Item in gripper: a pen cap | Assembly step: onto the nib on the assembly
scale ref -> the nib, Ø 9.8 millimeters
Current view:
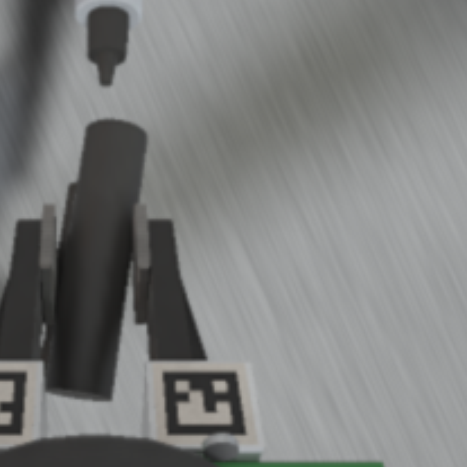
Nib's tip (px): (105, 83)
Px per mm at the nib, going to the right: 4.6
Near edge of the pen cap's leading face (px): (117, 118)
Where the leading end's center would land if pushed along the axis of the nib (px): (118, 79)
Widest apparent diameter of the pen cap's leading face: 63 px
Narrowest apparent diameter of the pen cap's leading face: 27 px
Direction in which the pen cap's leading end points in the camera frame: [0.14, -0.95, 0.27]
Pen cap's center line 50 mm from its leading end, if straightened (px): (108, 367)
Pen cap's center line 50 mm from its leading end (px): (82, 364)
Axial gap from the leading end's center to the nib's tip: 13 mm
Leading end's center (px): (116, 132)

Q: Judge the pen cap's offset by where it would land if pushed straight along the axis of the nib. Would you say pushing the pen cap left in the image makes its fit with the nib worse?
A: No

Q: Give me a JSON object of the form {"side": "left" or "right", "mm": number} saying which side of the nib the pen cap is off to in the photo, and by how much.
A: {"side": "right", "mm": 3}
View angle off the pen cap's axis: 65.1 degrees

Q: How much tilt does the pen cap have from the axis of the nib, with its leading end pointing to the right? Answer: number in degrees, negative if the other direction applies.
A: 5.8

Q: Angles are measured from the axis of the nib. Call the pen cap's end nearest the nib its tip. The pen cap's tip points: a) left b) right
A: b
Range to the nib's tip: 18.1 cm
